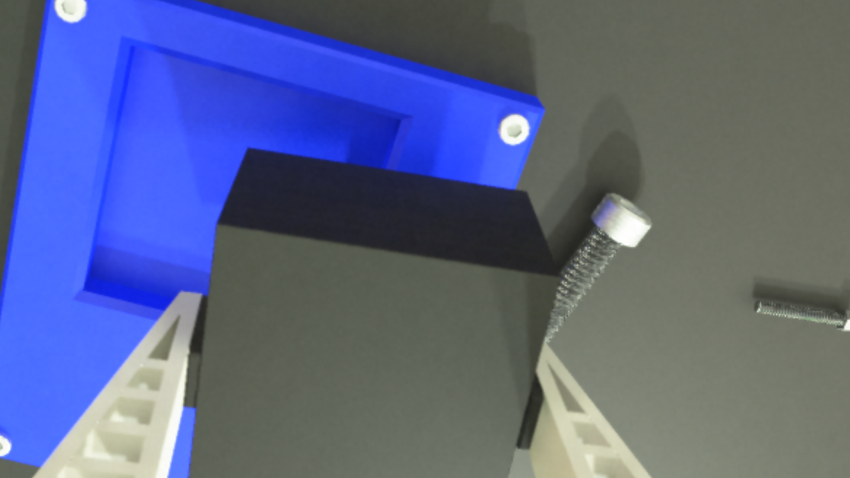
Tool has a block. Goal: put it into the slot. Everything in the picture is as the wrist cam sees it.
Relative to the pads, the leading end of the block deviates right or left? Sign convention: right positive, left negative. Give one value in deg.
+3
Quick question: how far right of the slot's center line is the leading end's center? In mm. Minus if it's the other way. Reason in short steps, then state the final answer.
Leading end at (364, 295), slot at (235, 211)
Gap along the axis ≈ 17.8 mm
Pushed straight in, it lands at (362, 261)
Its miss has a component of 131.9 px right
Scale that way ≈ 4.37 px/mm
Offset = 131.9 / 4.37 = 30.2 mm
So: +30.2
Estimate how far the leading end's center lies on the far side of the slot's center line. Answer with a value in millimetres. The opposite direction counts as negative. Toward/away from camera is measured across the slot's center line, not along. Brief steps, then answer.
Leading end at (364, 295), slot at (235, 211)
Gap along the axis ≈ 17.8 mm
Pushed straight in, it lands at (362, 261)
Its miss has a component of 37.9 px farther from the camera
Scale that way ≈ 4.03 px/mm
Offset = 37.9 / 4.03 = 9.4 mm
So: +9.4
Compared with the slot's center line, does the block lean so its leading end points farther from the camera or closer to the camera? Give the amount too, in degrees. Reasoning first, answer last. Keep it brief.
Leading end at (364, 295)
30 mm back along its center line: (362, 361)
If it were straight, that would be at (368, 365)
The difference has a component of 3.0 px closer to the camera
At about 4.6 px/mm, that's 3.0 / 4.6 = 0.7 mm
Its tail end leans asin(0.7 / 30) = 1° that way, so its leading end points farther from the camera
So: 1 degree farther
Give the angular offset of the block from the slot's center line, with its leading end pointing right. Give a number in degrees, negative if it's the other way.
+2
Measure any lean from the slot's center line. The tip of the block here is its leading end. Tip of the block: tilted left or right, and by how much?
Right by 2°
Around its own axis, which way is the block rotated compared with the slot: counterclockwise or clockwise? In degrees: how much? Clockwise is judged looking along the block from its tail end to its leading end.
7 degrees counterclockwise
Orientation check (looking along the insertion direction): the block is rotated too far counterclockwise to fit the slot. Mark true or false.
True
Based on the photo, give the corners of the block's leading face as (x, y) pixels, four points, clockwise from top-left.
(247, 146), (526, 190), (469, 428), (218, 390)
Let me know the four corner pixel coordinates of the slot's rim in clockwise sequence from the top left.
(128, 47), (402, 122), (327, 355), (80, 294)
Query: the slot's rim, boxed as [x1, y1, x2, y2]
[80, 47, 402, 355]
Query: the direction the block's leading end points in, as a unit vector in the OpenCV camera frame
[0.05, -0.41, 0.91]
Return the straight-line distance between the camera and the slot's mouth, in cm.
23.5 cm
